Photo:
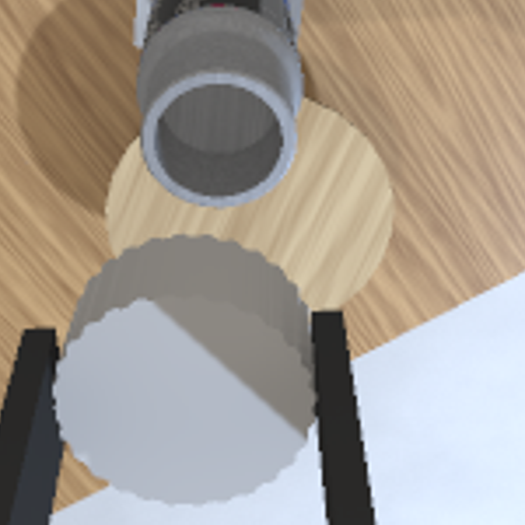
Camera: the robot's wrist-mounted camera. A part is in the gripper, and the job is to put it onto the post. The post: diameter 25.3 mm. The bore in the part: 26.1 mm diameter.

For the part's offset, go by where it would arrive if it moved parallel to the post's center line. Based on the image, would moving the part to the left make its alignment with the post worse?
Yes

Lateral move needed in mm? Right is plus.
2.5 mm

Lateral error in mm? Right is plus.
-2.5 mm

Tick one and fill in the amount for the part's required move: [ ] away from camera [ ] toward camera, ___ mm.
Toward camera, 8.7 mm

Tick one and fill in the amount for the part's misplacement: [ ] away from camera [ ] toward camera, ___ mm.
Away from camera, 8.7 mm
